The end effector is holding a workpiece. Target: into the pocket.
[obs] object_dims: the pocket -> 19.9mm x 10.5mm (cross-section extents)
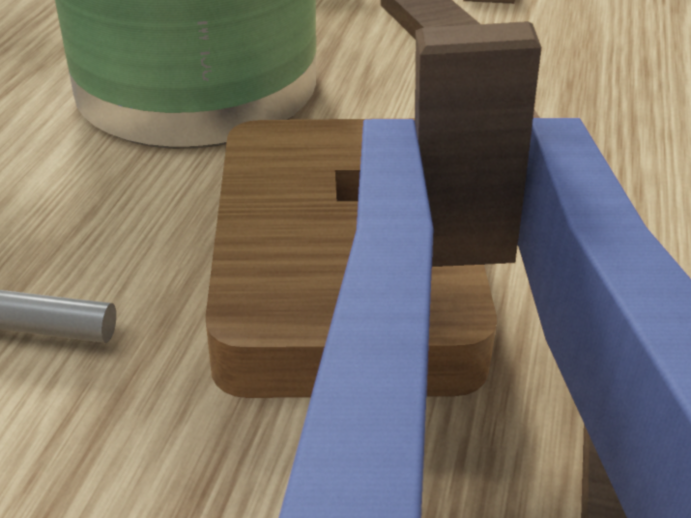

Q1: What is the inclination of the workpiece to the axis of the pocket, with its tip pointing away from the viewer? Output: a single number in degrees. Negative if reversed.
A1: +5

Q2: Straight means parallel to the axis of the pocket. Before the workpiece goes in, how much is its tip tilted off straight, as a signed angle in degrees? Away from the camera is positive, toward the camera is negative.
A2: +5°

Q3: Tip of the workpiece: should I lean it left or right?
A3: Left.

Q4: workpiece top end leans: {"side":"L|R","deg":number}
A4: {"side":"L","deg":3}

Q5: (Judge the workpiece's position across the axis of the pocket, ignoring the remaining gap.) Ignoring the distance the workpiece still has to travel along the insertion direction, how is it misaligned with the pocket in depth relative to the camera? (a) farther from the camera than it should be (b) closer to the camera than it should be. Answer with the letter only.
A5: b

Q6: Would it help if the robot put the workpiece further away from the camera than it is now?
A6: Yes

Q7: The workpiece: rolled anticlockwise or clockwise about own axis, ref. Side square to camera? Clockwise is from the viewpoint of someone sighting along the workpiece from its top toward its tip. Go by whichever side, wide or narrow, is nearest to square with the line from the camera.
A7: anticlockwise

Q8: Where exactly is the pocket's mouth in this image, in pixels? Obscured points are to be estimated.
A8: (386, 185)

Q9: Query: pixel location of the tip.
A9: (463, 255)

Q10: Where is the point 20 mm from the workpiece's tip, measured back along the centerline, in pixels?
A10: (469, 158)

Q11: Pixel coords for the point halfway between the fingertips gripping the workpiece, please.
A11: (465, 175)

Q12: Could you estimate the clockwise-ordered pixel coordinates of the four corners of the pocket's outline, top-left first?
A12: (335, 170), (433, 169), (439, 200), (336, 201)

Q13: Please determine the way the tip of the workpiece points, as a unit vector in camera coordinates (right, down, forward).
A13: [0.08, 0.75, 0.65]

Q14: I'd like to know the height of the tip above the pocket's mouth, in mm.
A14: 9.9

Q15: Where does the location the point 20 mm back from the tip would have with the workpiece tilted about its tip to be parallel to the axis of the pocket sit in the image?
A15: (476, 152)

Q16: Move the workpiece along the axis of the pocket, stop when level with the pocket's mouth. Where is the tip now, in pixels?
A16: (457, 300)
